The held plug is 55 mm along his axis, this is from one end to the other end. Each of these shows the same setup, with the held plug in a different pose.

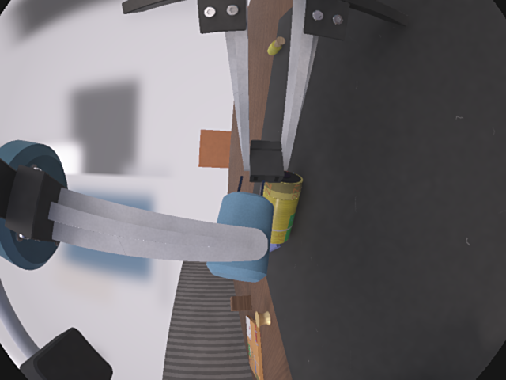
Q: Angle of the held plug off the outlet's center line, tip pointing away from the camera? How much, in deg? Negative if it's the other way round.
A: 15.0

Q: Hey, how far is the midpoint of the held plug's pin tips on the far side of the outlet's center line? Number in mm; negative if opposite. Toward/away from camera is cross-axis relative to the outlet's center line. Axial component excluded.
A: -2.5

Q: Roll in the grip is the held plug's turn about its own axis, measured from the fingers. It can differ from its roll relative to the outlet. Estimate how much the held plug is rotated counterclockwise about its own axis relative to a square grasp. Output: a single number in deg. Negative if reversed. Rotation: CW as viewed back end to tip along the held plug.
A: 18.2
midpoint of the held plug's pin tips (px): [252, 180]
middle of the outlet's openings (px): [266, 179]
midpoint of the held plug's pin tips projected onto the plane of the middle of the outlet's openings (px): [252, 177]
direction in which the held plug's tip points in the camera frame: [0.14, -0.79, 0.59]

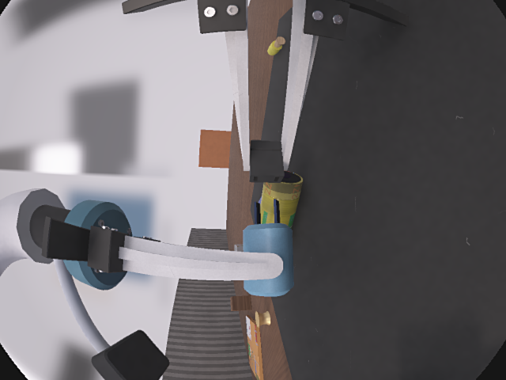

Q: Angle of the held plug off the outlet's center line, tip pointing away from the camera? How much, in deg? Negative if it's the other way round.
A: -1.7

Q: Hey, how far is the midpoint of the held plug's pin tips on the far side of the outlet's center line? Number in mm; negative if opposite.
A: 6.9

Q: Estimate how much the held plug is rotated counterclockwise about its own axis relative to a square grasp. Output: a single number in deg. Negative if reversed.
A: 29.5
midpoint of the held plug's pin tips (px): [266, 201]
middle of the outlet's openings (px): [266, 179]
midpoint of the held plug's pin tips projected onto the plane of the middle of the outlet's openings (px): [266, 183]
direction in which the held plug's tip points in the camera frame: [-0.02, -0.94, 0.35]

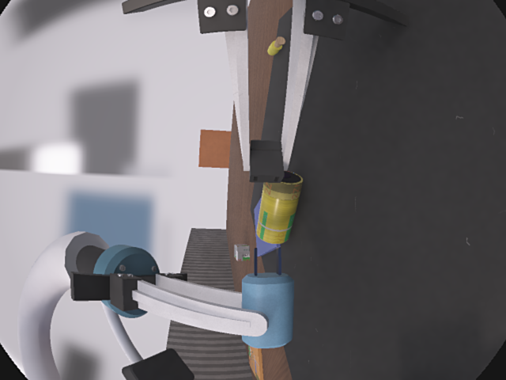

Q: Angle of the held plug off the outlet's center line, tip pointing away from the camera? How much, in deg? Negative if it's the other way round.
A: 0.2

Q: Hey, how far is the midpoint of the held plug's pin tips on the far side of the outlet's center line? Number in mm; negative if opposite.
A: 0.1

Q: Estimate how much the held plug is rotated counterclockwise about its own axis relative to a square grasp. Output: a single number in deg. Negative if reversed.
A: -21.1
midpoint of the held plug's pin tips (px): [267, 247]
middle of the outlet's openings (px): [266, 179]
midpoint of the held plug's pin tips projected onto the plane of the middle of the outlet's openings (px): [266, 179]
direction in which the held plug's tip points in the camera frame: [0.00, -0.93, 0.38]

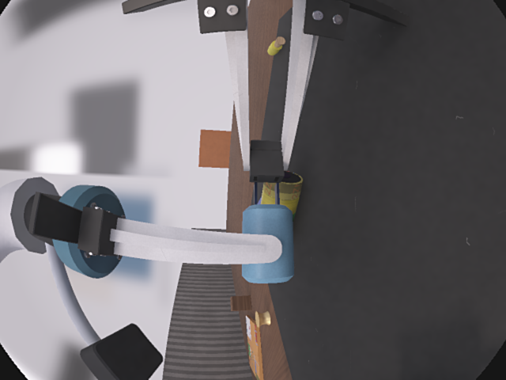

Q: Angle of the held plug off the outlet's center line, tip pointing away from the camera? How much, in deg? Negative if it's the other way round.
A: 0.0

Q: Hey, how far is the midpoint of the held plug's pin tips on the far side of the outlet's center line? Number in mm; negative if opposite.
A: 0.0

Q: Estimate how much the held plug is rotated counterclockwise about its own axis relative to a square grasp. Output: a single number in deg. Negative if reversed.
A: 0.0
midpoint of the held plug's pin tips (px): [266, 183]
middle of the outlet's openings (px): [266, 179]
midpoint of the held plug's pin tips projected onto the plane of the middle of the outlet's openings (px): [266, 179]
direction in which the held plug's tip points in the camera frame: [0.00, -0.93, 0.37]

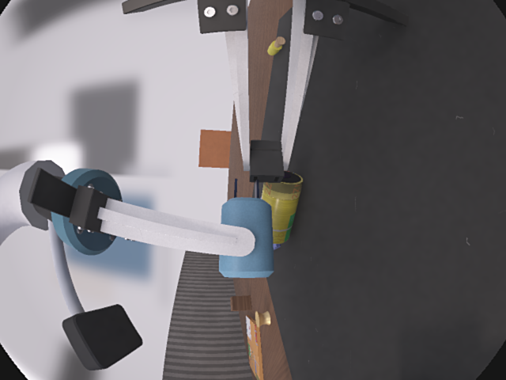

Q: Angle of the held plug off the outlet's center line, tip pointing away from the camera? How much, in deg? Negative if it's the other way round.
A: 7.0

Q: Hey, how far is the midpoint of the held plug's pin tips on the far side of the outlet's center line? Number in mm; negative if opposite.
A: 0.7

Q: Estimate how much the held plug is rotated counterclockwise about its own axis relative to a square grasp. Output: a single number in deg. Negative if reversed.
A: -7.5
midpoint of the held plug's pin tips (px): [246, 181]
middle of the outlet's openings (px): [266, 179]
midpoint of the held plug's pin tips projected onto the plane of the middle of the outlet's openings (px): [246, 179]
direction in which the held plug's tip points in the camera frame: [-0.01, -0.88, 0.48]

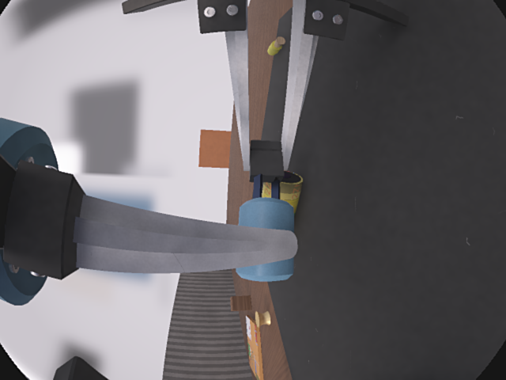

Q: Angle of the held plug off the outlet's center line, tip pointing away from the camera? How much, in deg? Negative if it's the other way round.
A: 1.0

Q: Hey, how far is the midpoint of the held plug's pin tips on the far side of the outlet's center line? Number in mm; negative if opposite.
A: -4.6

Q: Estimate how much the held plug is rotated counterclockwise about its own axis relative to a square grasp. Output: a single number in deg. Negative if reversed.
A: 4.8
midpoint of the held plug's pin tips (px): [267, 178]
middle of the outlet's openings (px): [266, 179]
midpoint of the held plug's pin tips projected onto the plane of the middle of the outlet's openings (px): [267, 176]
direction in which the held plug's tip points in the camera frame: [0.04, -0.92, 0.38]

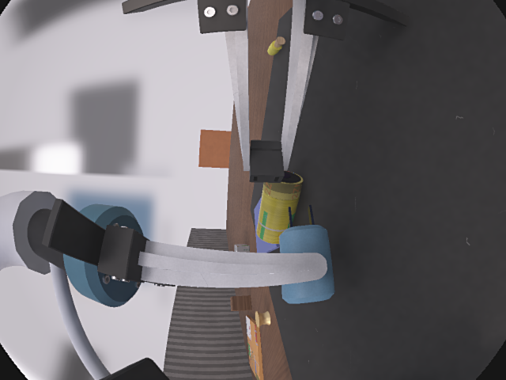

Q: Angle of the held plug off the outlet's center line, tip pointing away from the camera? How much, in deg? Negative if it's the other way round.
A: 11.1

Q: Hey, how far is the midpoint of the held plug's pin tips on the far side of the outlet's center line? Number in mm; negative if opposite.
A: 9.0

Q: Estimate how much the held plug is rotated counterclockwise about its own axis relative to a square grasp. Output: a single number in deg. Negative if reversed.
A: 11.1
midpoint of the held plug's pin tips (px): [299, 207]
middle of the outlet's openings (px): [266, 179]
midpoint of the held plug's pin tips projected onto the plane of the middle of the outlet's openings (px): [297, 182]
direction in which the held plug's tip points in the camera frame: [-0.01, -0.84, 0.55]

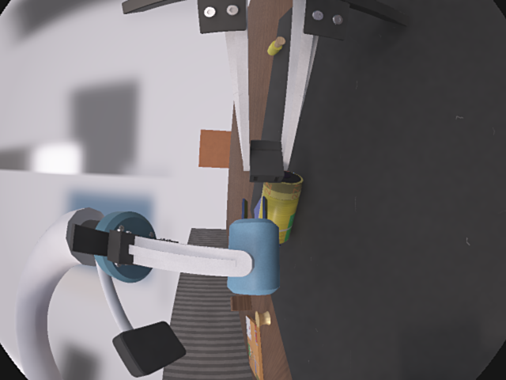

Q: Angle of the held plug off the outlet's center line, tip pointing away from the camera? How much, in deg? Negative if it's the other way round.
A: 4.3

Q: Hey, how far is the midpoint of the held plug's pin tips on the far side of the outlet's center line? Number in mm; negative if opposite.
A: 5.7

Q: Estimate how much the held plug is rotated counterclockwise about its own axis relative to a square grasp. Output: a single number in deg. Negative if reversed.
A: 0.0
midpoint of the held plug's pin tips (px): [254, 198]
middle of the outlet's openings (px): [266, 179]
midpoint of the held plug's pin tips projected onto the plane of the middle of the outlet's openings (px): [254, 182]
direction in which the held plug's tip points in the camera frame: [0.01, -0.90, 0.44]
